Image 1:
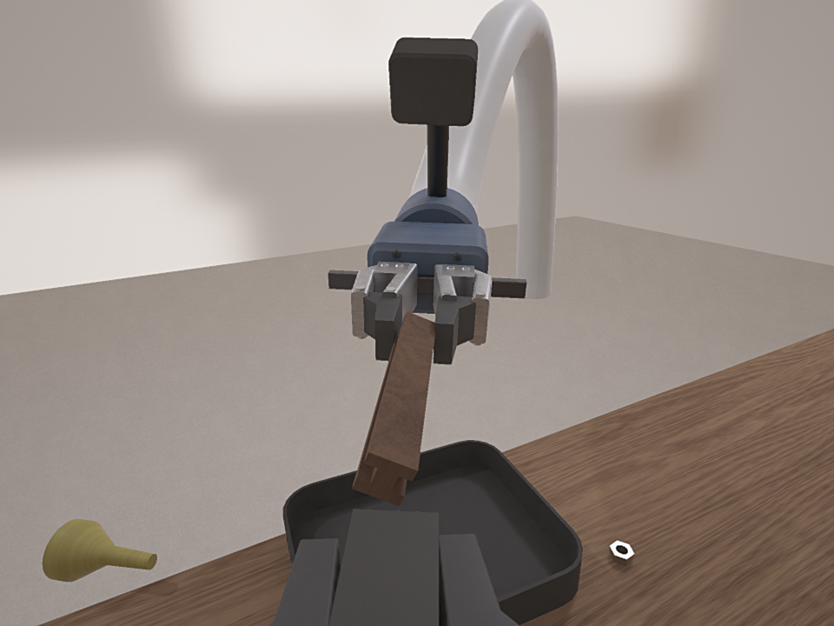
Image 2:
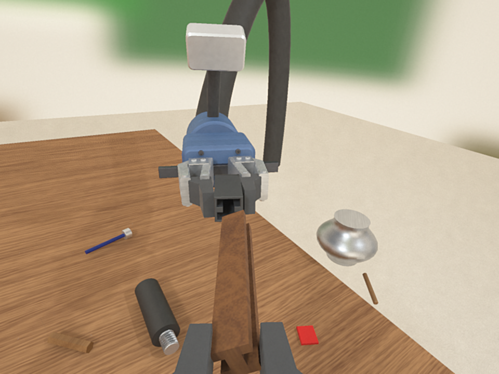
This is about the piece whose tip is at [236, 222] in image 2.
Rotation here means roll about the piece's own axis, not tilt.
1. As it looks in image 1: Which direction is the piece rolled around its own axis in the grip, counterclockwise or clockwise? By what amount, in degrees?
clockwise, 20.8 deg

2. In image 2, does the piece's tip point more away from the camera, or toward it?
away
